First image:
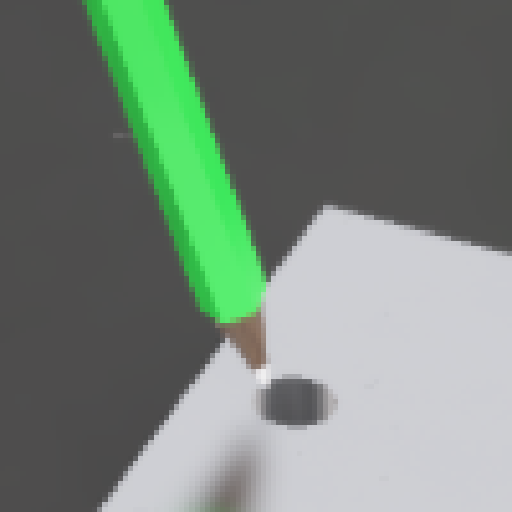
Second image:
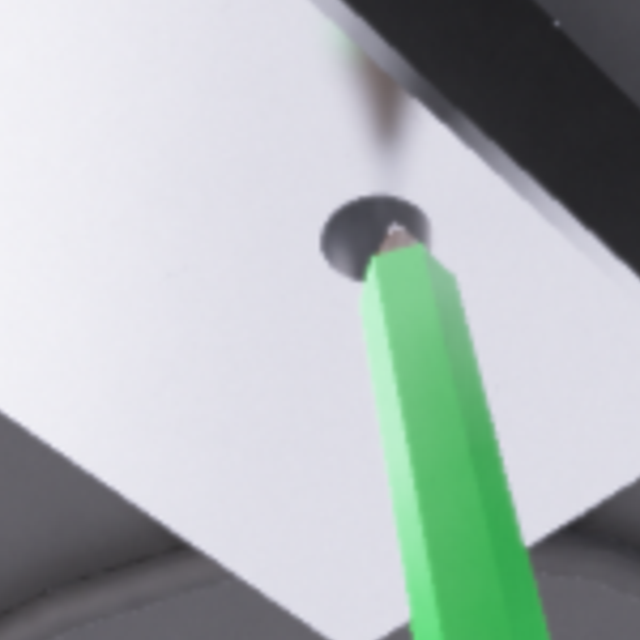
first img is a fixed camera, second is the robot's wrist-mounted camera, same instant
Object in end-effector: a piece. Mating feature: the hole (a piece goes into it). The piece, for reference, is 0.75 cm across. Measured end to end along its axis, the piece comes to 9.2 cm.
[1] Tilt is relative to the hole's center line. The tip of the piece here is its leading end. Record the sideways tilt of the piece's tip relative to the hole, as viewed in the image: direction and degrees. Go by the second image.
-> Left, 2°
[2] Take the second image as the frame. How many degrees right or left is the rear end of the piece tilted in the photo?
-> 2° right.
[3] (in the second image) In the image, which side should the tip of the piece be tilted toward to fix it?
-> Right
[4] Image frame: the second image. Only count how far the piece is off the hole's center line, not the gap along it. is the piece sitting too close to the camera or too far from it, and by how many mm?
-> too close to the camera, 2.9 mm
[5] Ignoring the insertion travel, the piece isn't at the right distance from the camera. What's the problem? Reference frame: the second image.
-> It's too close to the camera.
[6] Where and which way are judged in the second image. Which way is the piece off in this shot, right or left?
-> It's off to the right.
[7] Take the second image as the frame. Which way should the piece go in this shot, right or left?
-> It should go left.
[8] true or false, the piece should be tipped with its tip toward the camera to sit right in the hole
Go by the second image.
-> true
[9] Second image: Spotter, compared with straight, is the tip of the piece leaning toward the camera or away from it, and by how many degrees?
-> Away from the camera, 19°
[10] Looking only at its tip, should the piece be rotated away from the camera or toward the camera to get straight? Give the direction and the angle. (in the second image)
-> Toward the camera, 19°
